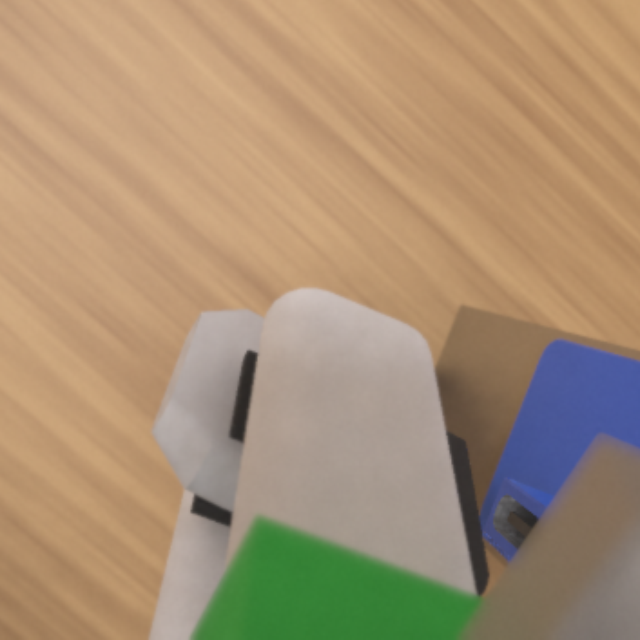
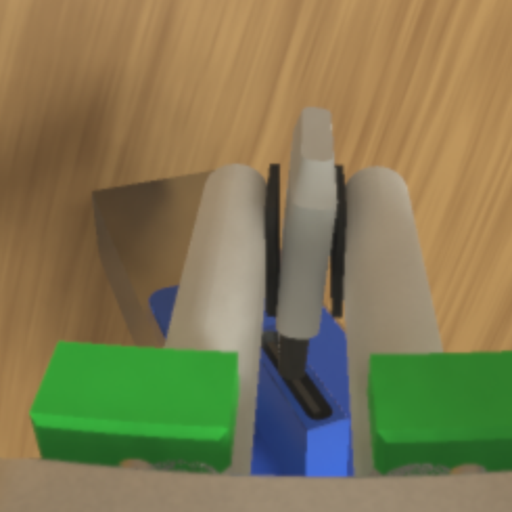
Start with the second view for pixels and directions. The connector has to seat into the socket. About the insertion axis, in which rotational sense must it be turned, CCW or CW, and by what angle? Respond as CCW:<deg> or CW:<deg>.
CCW:25

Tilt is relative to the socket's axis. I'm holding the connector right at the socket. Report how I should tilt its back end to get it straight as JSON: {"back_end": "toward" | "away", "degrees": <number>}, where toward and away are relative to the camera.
{"back_end": "toward", "degrees": 2}

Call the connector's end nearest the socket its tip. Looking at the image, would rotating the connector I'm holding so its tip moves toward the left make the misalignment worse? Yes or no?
Yes

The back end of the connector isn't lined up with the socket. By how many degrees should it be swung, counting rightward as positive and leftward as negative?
-5°
